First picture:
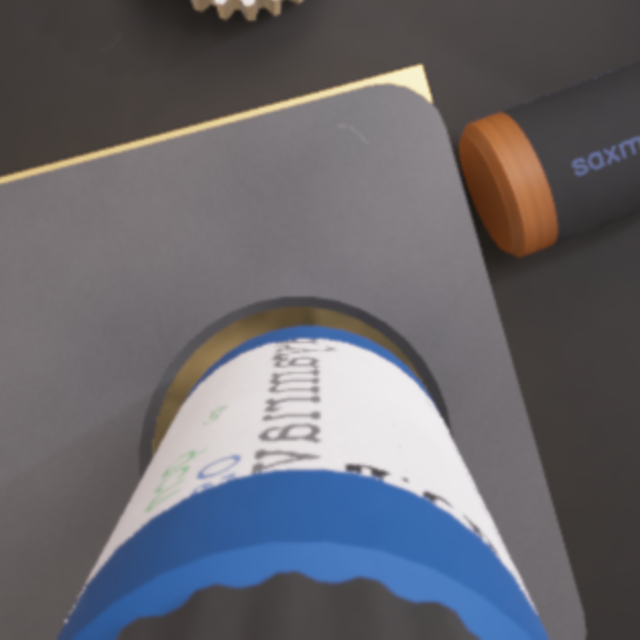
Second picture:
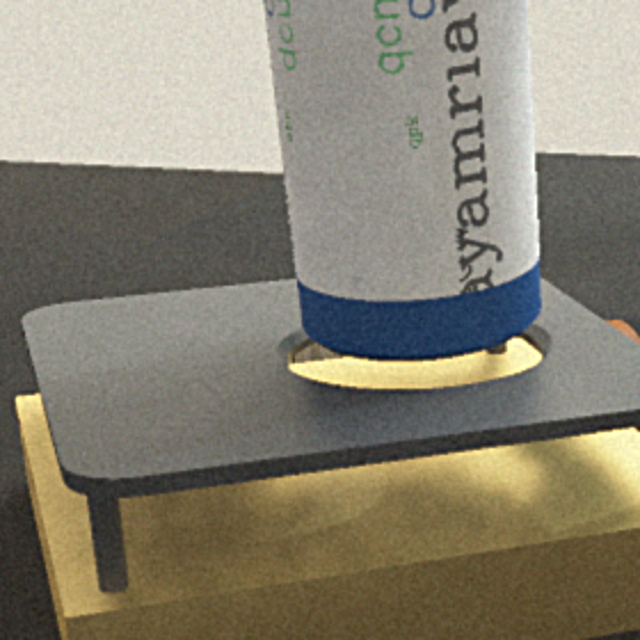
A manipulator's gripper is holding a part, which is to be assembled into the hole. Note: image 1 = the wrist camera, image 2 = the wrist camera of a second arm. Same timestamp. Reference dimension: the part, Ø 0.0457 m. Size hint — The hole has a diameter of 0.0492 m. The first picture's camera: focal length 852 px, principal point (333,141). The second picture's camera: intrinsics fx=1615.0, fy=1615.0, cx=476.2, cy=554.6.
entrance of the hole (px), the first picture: (298,454)
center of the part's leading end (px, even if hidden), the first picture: (308,462)
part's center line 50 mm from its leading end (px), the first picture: (305,631)
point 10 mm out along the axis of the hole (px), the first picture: (299,473)
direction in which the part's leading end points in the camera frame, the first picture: [-0.02, 0.02, 1.00]
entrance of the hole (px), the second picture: (414,344)
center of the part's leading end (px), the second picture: (422,323)
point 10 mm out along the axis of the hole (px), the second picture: (412,293)
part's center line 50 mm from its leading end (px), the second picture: (400,54)
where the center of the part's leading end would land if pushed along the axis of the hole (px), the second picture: (423,344)
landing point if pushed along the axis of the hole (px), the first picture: (307,455)
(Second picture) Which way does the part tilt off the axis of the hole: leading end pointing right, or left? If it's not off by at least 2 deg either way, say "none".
right
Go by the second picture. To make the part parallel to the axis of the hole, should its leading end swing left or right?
left
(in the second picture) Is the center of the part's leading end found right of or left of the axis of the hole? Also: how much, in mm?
right, 2 mm
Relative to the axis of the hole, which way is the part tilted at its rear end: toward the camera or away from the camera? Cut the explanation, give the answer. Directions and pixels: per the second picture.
toward
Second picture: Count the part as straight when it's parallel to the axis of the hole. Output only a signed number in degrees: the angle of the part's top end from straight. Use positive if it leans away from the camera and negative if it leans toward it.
-2.8
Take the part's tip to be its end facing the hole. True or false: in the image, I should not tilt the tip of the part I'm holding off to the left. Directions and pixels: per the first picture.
False
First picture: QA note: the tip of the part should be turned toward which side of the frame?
Left
